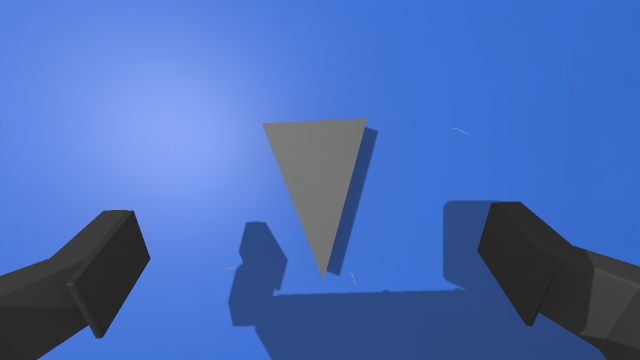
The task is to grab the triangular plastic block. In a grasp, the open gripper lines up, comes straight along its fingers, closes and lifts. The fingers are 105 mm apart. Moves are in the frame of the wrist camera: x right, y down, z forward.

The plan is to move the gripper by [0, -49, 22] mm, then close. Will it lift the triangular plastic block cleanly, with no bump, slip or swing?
No
